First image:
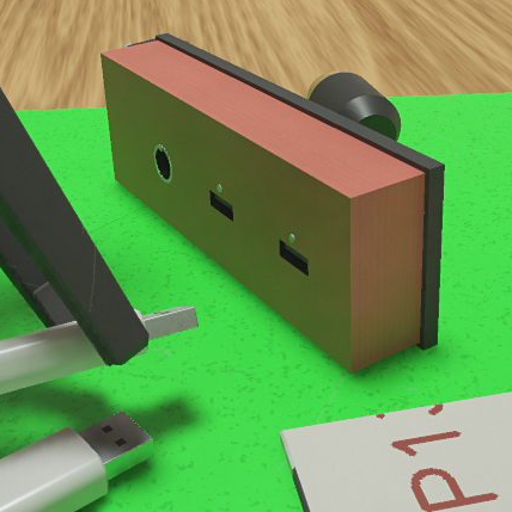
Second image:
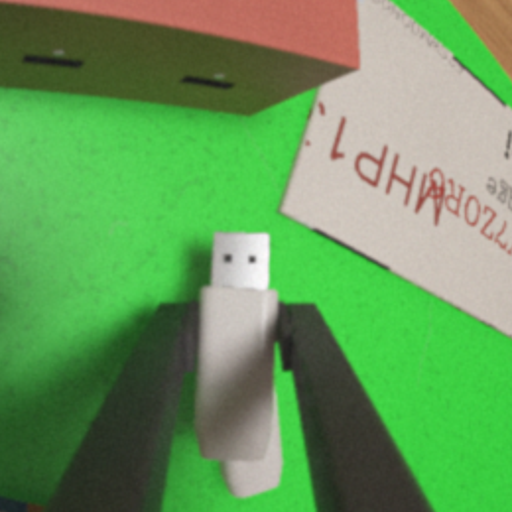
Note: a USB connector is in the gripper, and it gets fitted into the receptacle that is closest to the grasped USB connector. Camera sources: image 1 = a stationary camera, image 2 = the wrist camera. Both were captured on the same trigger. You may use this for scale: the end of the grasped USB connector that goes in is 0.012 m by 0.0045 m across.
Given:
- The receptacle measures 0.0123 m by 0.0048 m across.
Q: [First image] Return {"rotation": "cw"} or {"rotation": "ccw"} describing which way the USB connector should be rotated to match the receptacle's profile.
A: {"rotation": "cw"}

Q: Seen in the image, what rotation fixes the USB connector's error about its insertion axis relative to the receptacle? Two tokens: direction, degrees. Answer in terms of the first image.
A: clockwise 29

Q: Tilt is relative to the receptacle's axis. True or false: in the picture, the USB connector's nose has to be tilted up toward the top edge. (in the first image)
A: True

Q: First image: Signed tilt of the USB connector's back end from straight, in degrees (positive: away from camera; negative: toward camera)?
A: +2°

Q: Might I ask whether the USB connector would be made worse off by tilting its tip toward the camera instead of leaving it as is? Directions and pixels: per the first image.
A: Yes

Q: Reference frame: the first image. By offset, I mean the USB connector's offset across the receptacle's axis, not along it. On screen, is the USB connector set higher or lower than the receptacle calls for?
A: lower

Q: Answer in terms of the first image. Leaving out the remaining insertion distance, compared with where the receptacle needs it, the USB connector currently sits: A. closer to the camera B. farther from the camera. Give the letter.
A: A

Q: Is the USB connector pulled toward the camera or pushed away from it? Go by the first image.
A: pulled

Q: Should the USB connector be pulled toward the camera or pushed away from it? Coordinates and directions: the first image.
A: pushed
